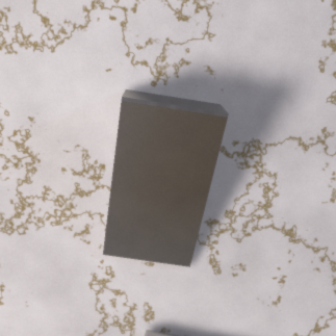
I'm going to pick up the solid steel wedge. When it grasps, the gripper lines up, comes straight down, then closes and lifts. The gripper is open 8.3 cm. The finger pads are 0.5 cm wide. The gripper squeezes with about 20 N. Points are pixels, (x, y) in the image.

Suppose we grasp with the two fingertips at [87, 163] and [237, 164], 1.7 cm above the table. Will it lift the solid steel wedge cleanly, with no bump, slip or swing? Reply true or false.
true
